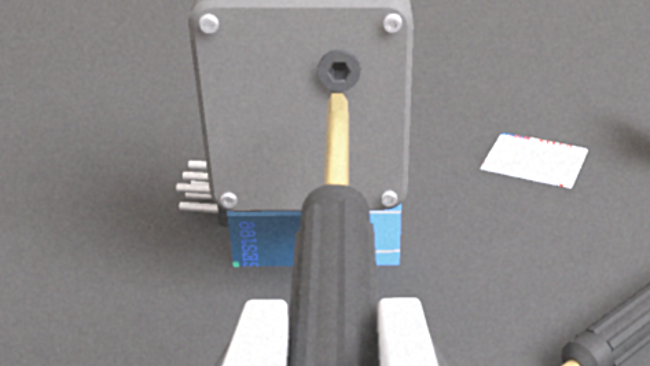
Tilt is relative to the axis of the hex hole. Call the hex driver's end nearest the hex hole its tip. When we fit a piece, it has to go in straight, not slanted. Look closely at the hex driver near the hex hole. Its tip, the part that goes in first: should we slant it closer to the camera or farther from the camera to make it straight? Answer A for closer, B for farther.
A

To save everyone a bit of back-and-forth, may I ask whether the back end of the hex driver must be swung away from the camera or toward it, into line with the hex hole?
Away

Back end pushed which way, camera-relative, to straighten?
Away from the camera.
